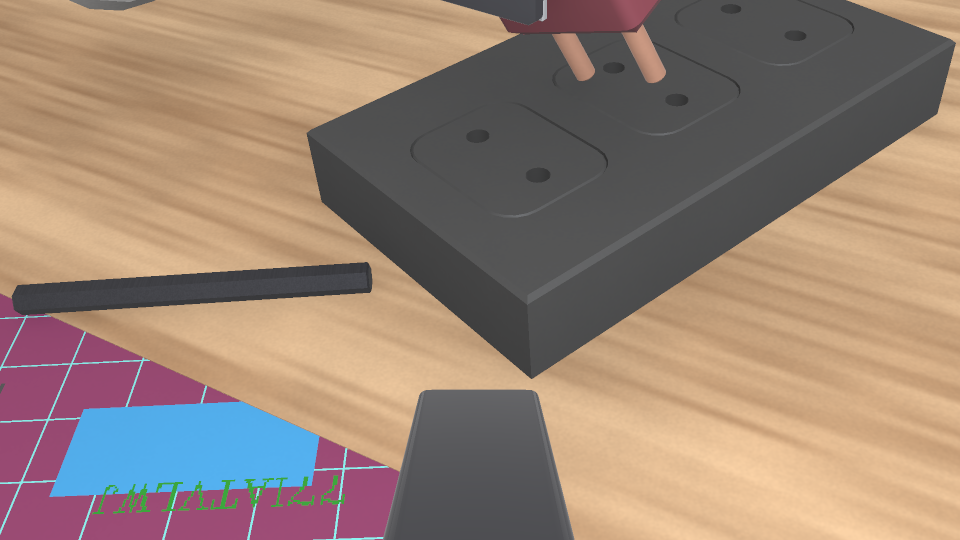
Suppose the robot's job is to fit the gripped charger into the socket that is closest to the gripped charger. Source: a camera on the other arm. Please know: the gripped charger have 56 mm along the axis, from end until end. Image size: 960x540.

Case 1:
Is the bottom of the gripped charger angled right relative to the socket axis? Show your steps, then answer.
Bottom at (620, 76)
10 mm back along its center line: (601, 39)
If it were straight, that would be at (621, 33)
The difference has a component of 20.3 px left
At about 4.92 px/mm, that's 20.3 / 4.92 = 4.1 mm
Its back end leans asin(4.1 / 10) = 24° that way, so its bottom points right
=> yes
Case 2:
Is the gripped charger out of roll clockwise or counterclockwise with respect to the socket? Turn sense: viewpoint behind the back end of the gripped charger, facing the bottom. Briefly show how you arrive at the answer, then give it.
Across its bottom, its midline runs from (615, 83) to (625, 70)
Matched to the socket, that would run from (614, 83) to (627, 70)
So it's rolled about 12° counterclockwise
=> counterclockwise
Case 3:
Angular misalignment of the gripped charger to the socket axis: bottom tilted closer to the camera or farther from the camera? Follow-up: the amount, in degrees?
5° farther
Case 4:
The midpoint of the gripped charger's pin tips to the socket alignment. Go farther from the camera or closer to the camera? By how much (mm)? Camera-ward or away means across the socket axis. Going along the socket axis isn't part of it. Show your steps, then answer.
Bottom at (620, 76), socket at (644, 83)
Gap along the axis ≈ 4.7 mm
Pushed straight in, it lands at (620, 96)
Its miss has a component of 12.9 px closer to the camera
Scale that way ≈ 2.45 px/mm
Offset = 12.9 / 2.45 = 5.3 mm
=> 5.3 mm farther
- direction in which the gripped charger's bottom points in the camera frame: [0.48, 0.65, 0.59]
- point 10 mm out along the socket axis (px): (645, 42)
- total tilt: 25°
